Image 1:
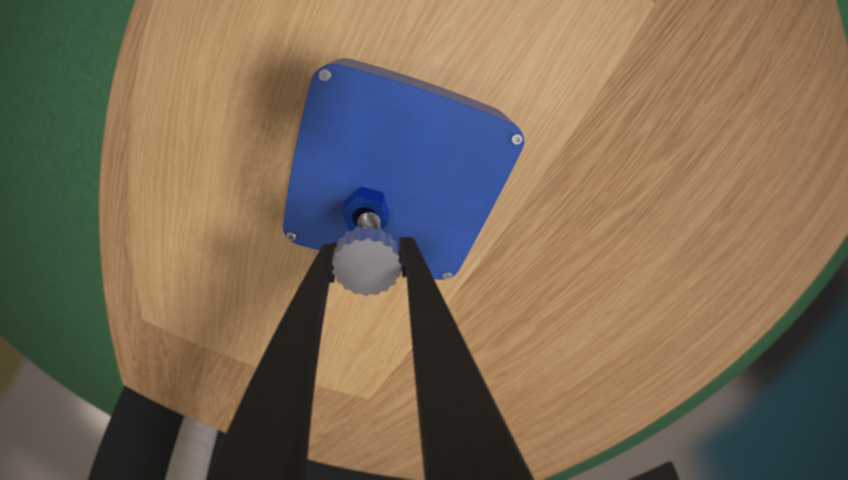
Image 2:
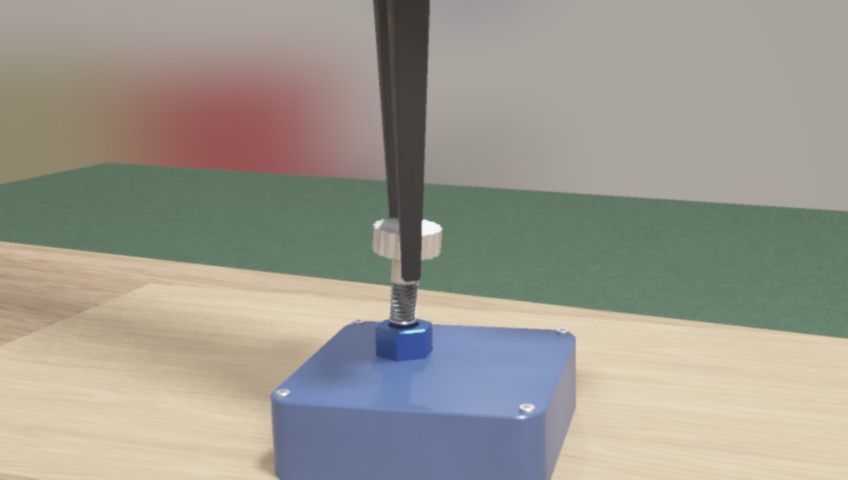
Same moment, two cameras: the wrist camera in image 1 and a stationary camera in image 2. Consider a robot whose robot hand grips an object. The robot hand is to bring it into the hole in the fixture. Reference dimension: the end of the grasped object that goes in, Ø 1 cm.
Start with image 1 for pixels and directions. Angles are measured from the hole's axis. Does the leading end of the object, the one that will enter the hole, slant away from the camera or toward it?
away

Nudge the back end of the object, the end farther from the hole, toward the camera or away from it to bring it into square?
Away from it

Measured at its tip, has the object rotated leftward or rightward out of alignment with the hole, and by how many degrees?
Leftward, 2°

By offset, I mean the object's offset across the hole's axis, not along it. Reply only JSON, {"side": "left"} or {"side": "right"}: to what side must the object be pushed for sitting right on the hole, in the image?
{"side": "left"}

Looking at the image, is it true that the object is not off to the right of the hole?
No

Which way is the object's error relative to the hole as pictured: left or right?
Right
